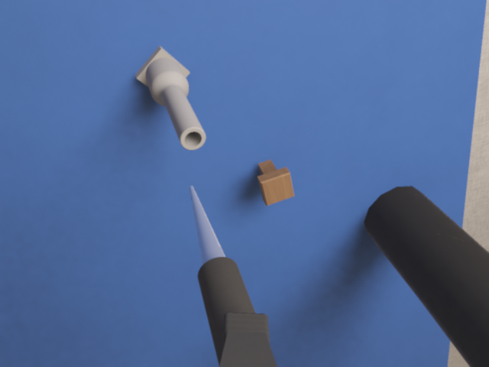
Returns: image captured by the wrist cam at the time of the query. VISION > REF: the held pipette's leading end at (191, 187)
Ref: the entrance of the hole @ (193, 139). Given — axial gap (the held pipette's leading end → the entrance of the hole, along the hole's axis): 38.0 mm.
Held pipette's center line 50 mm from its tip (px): (217, 270)
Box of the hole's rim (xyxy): [184, 131, 201, 146]
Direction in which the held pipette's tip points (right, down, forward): [-0.26, -0.47, 0.84]
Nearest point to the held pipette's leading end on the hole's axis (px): (214, 185)
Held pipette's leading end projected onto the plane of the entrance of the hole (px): (173, 140)
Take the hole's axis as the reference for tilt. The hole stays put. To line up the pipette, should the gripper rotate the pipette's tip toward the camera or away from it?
Rotate the tip 9° toward the camera.
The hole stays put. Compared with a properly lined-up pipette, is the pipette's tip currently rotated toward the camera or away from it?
The tip is rotated 9° away from the camera.
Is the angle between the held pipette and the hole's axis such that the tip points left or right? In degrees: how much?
Right, 1 degree
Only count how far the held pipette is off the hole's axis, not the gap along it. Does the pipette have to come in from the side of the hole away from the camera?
No
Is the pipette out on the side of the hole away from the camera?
No
